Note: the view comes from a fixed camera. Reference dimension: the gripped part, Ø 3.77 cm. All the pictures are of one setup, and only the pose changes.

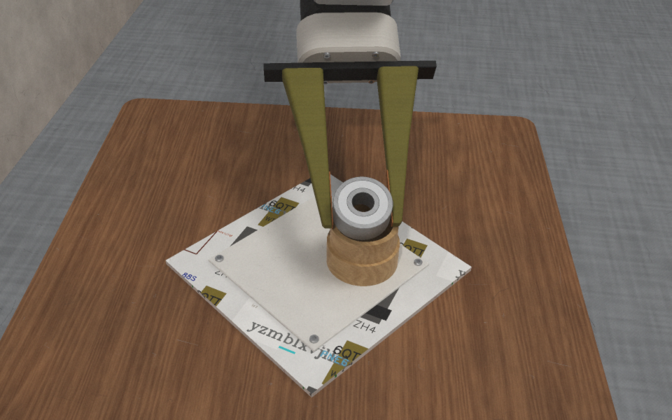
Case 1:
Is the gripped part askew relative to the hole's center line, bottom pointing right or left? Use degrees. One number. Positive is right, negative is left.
-3
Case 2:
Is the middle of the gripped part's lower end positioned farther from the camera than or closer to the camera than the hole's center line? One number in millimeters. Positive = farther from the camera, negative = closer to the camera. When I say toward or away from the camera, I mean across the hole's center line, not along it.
-0.4
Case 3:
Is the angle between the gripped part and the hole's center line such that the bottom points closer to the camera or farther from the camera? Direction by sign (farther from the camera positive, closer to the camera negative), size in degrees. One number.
20
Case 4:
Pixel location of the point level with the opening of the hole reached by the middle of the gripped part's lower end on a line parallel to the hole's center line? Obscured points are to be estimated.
(360, 222)
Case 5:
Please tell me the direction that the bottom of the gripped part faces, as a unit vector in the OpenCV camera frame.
[-0.05, 0.48, 0.88]
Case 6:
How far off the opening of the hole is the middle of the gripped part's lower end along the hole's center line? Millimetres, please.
7.2 mm

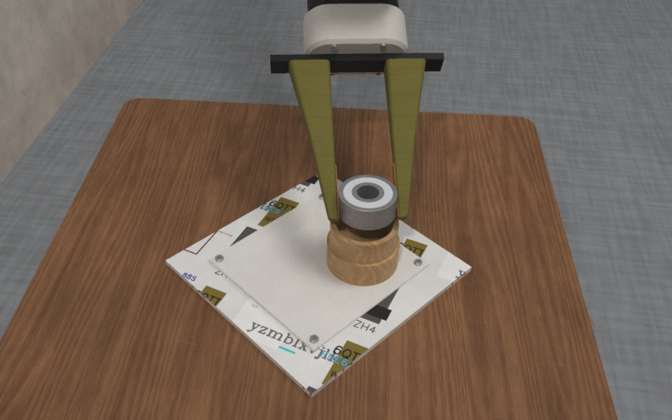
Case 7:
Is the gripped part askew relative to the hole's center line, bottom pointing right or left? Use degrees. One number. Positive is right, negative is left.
1
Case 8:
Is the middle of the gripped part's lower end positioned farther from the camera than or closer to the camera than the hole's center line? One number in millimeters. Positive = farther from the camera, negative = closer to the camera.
2.3
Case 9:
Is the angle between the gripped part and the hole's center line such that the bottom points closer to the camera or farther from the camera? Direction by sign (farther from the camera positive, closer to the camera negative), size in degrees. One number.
-1
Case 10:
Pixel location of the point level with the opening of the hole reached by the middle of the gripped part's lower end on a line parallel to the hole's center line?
(366, 219)
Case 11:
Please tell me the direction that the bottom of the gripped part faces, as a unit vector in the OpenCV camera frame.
[-0.01, 0.77, 0.64]
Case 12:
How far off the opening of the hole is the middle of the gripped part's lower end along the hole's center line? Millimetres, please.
7.4 mm

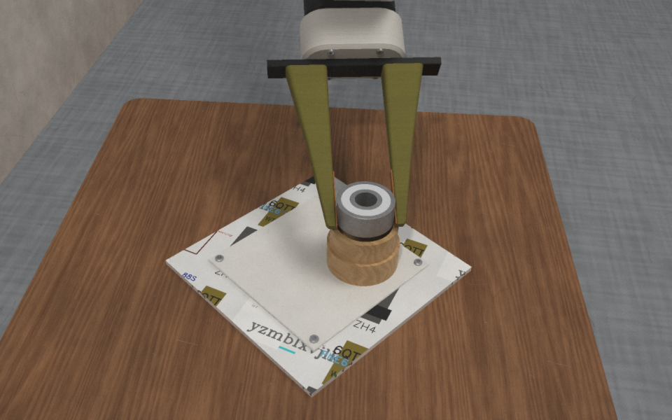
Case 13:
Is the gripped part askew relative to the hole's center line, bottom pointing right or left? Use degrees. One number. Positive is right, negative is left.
0
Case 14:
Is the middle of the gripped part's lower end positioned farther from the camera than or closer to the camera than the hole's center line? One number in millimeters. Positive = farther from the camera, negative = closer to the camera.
0.0
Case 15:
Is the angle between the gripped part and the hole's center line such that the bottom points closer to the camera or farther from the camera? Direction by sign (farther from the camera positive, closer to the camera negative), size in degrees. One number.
0
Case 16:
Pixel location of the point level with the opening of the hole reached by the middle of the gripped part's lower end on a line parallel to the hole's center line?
(364, 221)
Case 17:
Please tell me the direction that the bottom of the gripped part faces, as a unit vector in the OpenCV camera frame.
[-0.02, 0.76, 0.65]
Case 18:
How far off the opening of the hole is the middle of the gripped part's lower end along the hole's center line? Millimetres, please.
3.5 mm
